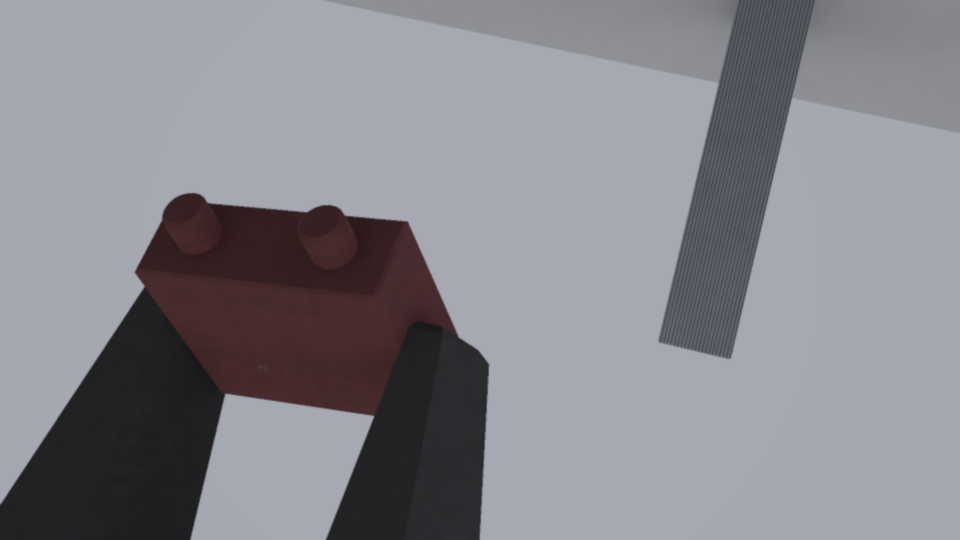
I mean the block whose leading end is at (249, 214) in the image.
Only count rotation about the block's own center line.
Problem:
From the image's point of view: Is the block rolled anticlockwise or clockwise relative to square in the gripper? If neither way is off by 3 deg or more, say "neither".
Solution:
anticlockwise
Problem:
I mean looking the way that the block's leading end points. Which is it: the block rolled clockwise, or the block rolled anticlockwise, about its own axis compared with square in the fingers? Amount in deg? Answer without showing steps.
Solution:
6 deg clockwise
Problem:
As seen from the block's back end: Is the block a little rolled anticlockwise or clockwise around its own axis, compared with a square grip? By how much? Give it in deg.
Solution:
6 deg clockwise
